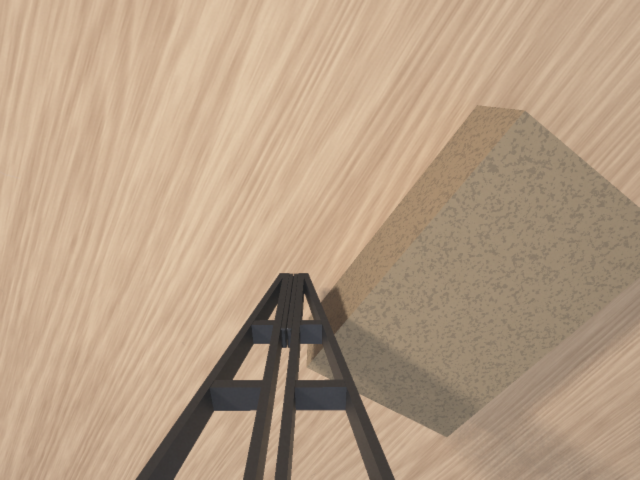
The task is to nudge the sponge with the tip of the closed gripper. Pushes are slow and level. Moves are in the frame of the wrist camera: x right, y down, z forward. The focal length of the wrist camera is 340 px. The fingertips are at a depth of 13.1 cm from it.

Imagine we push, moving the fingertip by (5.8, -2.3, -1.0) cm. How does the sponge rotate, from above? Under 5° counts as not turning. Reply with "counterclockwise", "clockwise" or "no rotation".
clockwise
